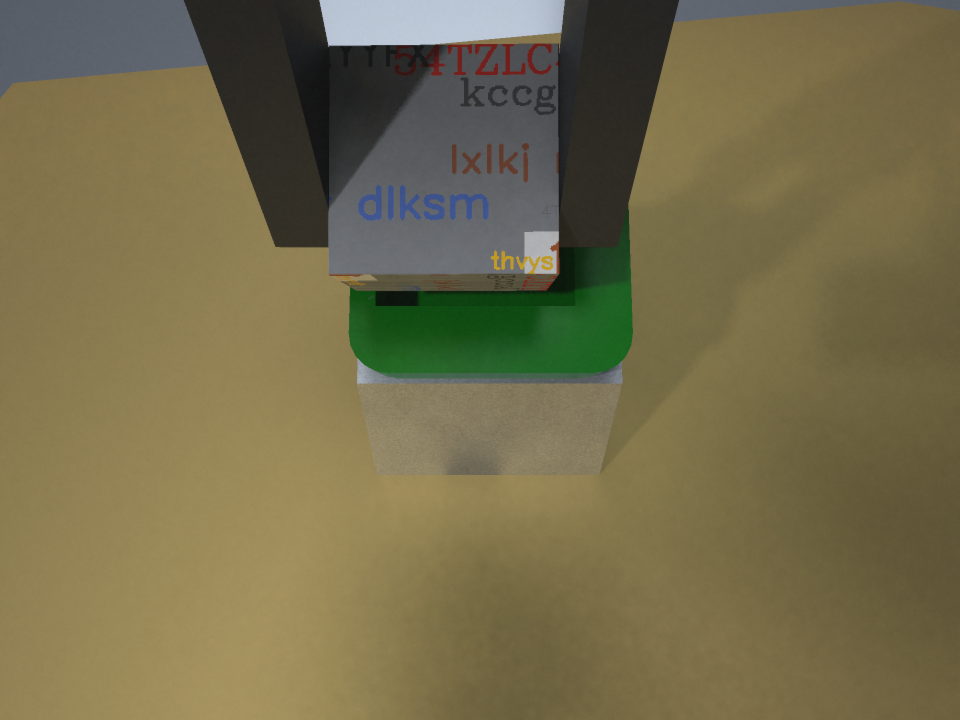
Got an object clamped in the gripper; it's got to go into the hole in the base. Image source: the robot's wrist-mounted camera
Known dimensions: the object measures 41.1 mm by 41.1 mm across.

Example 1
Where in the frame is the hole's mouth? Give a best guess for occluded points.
(475, 209)
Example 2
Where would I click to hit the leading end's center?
(451, 197)
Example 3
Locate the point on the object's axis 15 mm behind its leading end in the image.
(446, 171)
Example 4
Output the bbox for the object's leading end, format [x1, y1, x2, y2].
[357, 102, 546, 291]
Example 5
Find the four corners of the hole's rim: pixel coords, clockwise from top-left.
(379, 117), (571, 117), (575, 306), (375, 306)
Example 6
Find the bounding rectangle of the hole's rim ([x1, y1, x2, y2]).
[375, 117, 575, 306]
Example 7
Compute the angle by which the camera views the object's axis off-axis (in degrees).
18
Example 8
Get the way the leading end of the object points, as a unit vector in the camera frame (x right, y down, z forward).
[0.02, 0.01, 1.00]
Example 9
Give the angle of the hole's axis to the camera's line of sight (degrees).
23
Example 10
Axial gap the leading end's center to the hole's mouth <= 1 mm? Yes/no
No
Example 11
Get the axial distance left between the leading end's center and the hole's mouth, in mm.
8
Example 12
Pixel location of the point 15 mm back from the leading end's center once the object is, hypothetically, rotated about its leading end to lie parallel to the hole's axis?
(447, 163)
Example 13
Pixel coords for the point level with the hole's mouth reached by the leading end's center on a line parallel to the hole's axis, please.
(453, 212)
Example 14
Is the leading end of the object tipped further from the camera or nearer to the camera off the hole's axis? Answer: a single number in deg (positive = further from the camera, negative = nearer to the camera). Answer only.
6
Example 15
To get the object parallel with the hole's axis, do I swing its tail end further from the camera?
Yes
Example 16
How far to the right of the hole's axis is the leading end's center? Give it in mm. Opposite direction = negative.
-5
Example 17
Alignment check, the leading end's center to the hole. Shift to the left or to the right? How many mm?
5 mm right
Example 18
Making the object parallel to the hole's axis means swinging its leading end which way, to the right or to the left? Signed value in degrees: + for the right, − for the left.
-1
